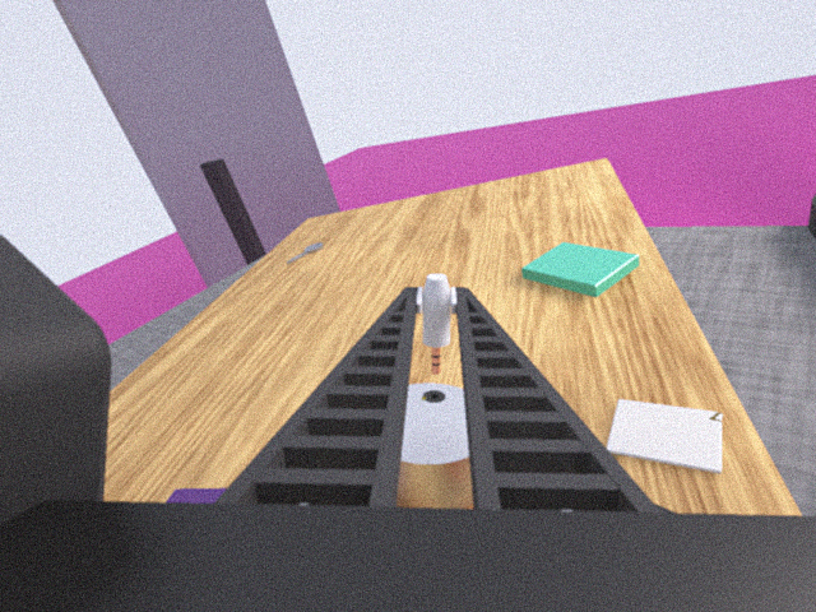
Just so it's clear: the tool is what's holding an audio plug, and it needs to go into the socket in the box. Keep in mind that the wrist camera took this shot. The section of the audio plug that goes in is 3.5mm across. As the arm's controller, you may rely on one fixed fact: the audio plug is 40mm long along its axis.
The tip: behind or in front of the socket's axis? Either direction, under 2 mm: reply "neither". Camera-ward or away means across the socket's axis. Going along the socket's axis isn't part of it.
In front

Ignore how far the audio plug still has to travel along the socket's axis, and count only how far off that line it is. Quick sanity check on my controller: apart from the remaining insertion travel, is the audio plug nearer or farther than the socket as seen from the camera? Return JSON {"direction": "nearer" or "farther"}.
{"direction": "nearer"}
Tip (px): (435,373)
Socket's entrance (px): (434,396)
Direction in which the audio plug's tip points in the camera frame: [0.00, 0.92, 0.38]
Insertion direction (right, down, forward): [0.00, 0.92, 0.38]
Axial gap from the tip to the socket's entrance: 15.4 mm
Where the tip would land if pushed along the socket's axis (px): (435,406)
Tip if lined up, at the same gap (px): (434,364)
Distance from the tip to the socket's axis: 7.4 mm
